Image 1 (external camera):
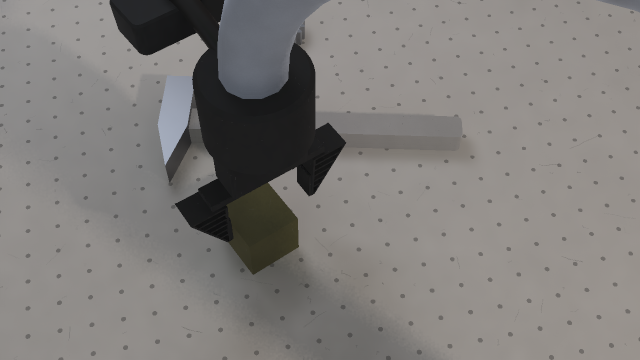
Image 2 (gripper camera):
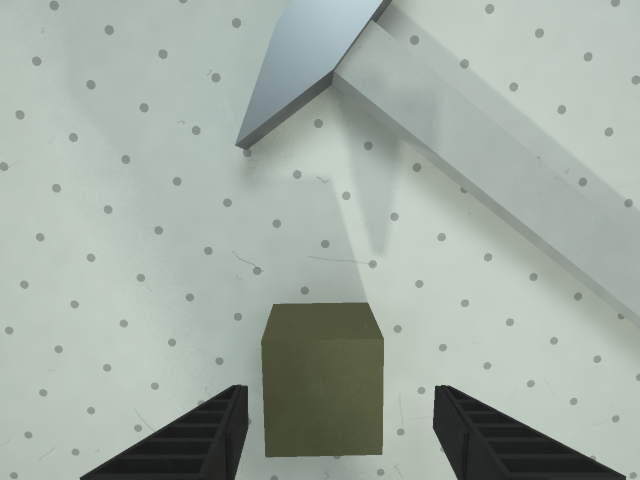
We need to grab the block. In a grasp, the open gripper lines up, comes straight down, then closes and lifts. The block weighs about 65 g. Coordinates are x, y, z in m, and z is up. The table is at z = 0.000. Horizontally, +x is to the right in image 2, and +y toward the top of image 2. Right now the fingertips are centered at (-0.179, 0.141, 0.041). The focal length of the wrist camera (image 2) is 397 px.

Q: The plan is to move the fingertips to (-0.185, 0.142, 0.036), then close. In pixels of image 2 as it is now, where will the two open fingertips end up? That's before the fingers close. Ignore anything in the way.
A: (233, 396) and (413, 397)

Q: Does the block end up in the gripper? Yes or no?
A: Yes

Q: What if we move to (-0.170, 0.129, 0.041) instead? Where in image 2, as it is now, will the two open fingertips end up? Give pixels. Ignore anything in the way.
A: (273, 440) and (456, 439)
